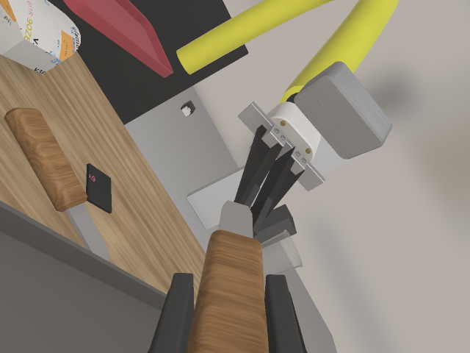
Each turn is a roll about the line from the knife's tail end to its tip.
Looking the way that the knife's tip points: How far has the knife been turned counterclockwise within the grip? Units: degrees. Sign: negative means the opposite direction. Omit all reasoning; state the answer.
-16
